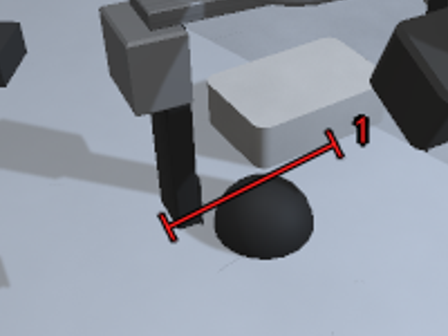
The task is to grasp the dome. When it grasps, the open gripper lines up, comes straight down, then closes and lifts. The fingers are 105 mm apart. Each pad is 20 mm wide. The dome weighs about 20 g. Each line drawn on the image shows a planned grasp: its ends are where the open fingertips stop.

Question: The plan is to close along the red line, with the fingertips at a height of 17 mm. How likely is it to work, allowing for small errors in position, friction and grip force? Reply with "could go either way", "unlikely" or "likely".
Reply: unlikely
